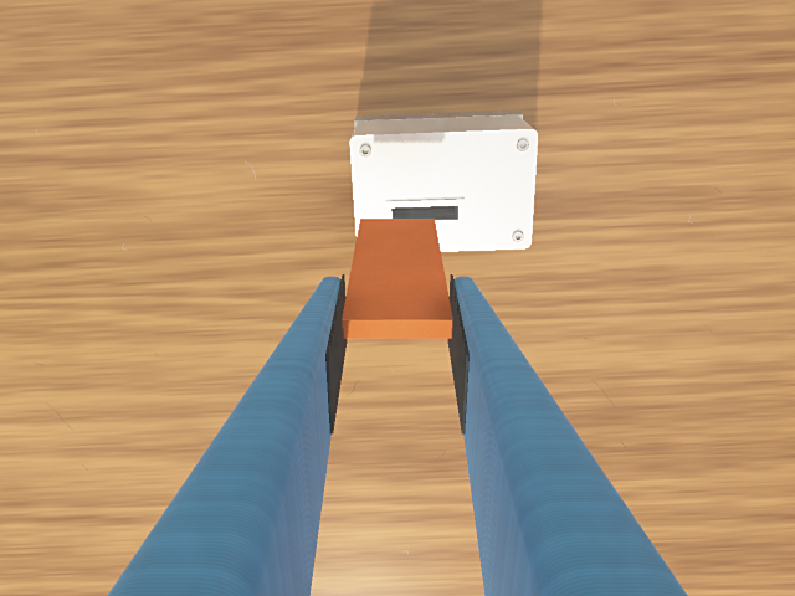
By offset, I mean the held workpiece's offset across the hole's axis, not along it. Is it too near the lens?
Yes
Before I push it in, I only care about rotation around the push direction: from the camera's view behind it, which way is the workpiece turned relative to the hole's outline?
Clockwise
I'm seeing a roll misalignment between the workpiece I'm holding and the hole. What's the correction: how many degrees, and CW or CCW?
2° CCW
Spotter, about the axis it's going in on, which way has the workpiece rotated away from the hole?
Clockwise
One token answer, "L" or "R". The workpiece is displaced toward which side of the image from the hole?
L
